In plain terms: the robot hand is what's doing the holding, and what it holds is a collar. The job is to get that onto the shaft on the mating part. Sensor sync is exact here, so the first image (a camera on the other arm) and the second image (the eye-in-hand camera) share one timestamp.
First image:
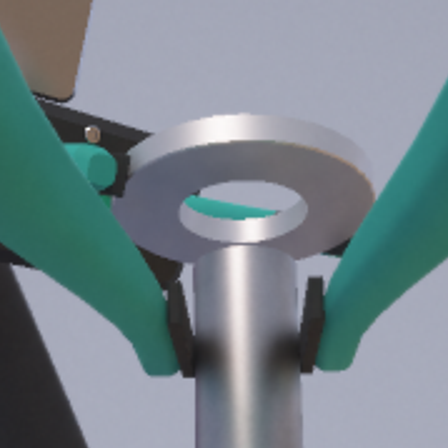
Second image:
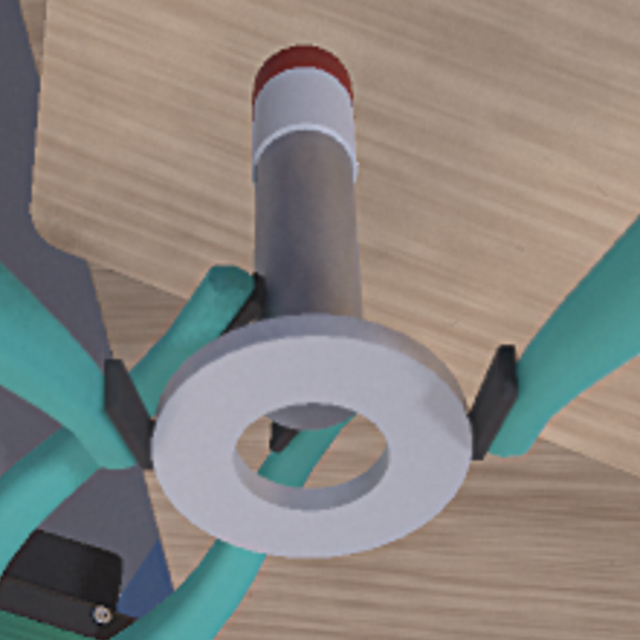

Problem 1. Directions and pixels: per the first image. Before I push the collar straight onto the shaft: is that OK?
Yes. It's lined up and straight, so push it straight on.
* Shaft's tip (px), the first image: (244, 268)
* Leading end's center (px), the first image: (243, 213)
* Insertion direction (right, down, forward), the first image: [0.02, 0.98, -0.21]
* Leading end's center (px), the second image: (310, 437)
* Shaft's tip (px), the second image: (309, 388)
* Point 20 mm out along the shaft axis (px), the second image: (312, 486)
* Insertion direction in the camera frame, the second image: [0.01, -0.80, 0.60]
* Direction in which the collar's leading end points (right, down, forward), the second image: [0.01, -0.80, 0.60]
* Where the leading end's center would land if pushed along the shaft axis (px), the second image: (309, 388)
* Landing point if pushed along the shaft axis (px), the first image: (244, 268)
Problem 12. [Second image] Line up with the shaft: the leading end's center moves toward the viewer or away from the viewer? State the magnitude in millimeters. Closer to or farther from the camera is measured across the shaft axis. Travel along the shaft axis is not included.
0 mm
